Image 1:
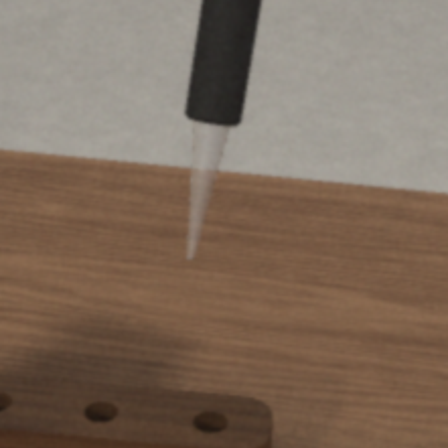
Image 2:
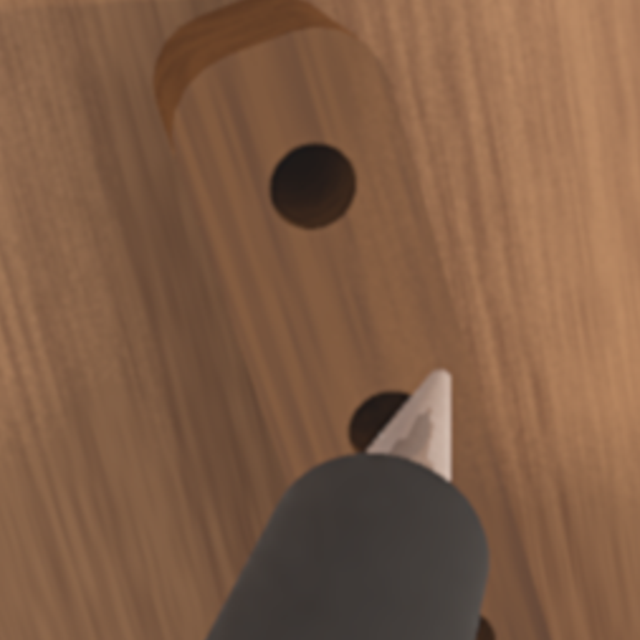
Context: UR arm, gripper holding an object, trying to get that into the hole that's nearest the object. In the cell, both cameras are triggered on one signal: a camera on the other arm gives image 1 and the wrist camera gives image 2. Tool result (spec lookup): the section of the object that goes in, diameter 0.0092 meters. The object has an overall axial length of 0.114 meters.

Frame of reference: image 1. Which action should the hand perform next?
Swing the object's back end 9° to the left and 17° nearer to the camera, pivoting on its tip. Shift the object 5.6 mm to the right. Then push it straight in.
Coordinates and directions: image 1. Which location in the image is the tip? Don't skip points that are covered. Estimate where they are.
[190, 258]
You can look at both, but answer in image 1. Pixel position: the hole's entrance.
[210, 422]
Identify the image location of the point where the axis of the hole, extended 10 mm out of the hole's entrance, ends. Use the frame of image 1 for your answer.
[210, 394]
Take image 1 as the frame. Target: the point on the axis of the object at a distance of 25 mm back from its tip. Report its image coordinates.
[205, 162]
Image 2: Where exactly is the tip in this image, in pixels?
[439, 380]
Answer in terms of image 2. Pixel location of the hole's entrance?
[312, 186]
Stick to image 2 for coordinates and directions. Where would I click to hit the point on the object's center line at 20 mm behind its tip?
[408, 465]
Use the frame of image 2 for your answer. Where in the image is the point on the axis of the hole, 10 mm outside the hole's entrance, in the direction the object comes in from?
[326, 206]
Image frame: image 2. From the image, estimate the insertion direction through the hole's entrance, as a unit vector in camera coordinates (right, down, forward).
[0.00, -0.39, 0.92]
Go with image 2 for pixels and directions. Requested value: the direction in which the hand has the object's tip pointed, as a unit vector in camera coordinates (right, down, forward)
[0.33, -0.37, 0.87]
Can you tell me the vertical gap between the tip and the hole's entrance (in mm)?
53.9
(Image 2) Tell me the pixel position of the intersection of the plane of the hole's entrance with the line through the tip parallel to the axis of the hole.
[335, 227]
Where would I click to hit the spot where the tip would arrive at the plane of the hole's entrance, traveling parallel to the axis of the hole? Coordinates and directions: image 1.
[190, 422]
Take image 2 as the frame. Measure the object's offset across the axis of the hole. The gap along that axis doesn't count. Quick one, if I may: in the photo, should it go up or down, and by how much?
Up, 4.8 mm
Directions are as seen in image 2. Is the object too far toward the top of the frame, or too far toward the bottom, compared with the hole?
Too far toward the bottom
